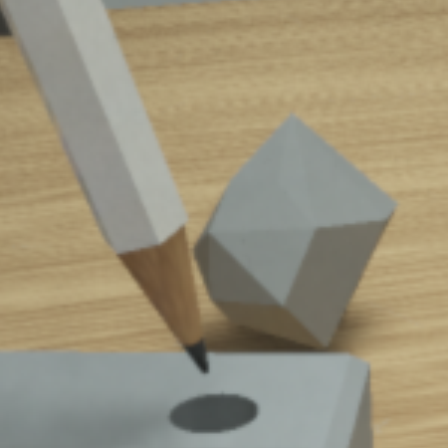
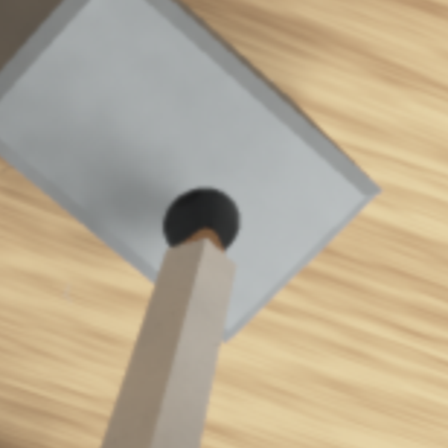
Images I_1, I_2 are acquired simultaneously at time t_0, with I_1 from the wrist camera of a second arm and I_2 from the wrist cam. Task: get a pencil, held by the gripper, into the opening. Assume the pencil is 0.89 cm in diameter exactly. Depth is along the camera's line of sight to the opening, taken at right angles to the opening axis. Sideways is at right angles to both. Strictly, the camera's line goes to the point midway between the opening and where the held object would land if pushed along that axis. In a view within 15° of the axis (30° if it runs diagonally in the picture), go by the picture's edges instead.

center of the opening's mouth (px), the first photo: (214, 412)
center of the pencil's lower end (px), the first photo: (205, 371)
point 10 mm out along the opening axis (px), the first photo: (205, 325)
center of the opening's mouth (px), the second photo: (201, 224)
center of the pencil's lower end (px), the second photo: (209, 228)
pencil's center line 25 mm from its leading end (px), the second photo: (190, 300)
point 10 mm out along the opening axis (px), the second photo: (218, 251)
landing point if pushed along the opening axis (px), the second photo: (202, 216)
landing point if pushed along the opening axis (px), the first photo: (209, 409)

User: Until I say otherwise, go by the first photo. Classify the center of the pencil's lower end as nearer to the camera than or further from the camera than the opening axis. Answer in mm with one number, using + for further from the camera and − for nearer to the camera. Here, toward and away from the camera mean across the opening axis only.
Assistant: 1

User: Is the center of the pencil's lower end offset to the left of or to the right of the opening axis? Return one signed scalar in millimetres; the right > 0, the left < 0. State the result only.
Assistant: 0

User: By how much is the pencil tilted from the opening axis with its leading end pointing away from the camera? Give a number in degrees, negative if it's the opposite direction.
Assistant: 6

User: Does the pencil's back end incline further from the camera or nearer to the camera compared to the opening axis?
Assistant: nearer

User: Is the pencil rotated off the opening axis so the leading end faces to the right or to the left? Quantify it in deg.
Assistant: right, 15°

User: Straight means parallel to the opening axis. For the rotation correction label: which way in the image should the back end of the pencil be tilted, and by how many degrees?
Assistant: Right, 15°

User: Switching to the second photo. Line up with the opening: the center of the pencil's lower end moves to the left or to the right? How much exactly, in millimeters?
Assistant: 0 mm

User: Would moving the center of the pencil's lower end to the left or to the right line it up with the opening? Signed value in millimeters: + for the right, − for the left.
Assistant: 0
